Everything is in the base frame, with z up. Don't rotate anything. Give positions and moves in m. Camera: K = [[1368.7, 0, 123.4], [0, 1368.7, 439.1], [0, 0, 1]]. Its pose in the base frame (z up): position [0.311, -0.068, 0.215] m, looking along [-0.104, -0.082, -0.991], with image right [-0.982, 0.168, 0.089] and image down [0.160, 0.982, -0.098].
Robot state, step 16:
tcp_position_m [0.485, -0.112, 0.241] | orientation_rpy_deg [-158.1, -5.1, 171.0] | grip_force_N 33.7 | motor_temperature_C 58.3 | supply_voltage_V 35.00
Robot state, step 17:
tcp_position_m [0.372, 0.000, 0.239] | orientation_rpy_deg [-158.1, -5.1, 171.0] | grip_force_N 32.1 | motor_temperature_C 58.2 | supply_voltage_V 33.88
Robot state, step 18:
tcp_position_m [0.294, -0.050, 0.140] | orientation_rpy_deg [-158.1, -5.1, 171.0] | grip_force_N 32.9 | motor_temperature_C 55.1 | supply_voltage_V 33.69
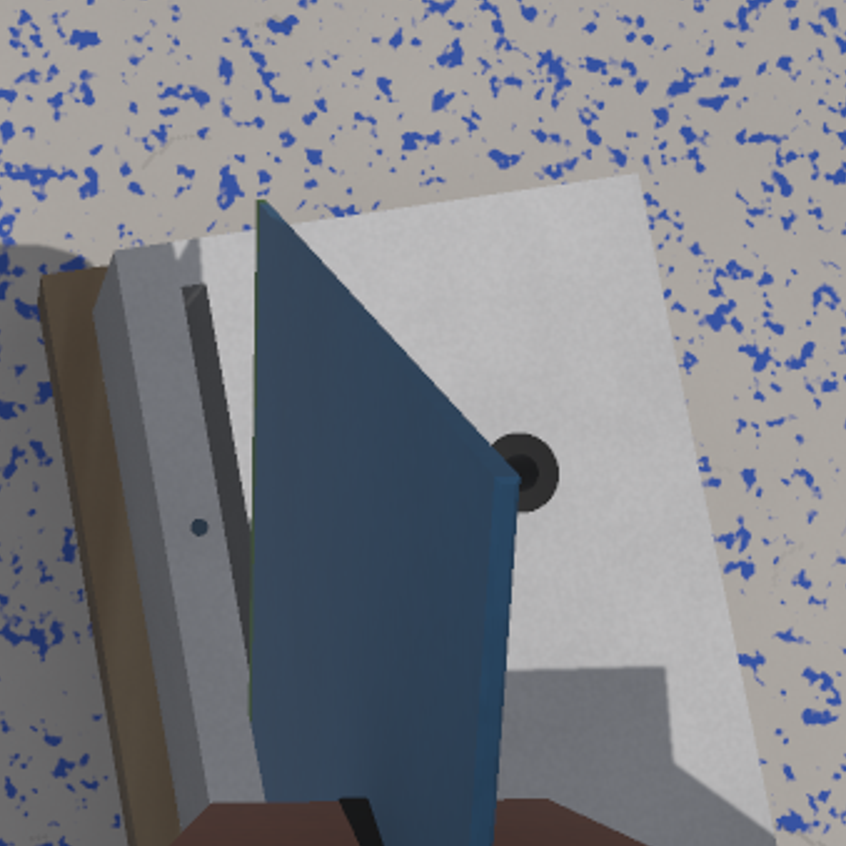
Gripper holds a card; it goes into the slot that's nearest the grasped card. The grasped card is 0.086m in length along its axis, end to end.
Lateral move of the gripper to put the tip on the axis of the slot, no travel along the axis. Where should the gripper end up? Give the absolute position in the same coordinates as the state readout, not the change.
[0.293, -0.046, 0.140]
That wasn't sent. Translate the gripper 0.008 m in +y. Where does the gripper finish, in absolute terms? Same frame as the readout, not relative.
[0.294, -0.042, 0.140]
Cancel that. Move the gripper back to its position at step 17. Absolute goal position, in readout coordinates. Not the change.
[0.372, 0.000, 0.239]
